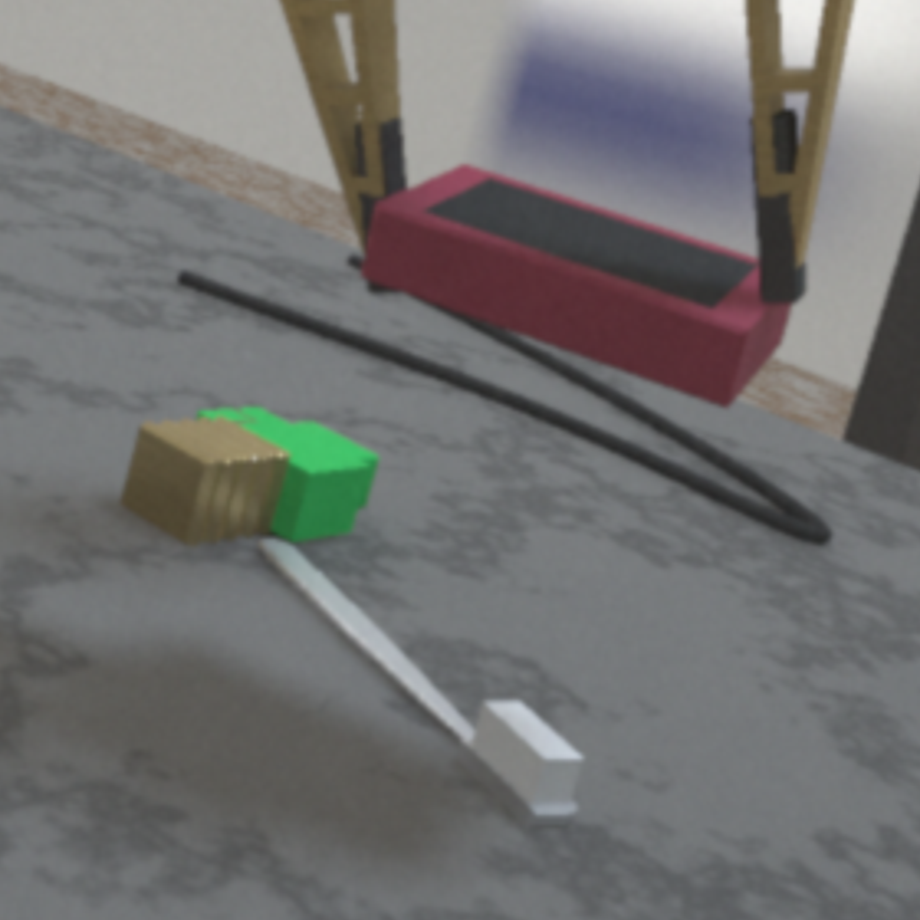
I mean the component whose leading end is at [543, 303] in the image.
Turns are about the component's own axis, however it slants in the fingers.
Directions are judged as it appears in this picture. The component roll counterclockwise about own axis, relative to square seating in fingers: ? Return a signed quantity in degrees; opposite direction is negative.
-17.8

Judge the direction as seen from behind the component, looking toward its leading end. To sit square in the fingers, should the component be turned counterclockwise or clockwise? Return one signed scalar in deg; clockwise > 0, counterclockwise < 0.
17.8

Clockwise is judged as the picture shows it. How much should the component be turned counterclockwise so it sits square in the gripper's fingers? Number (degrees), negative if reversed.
17.8

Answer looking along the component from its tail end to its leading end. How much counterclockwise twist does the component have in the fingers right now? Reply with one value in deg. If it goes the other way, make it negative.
17.8
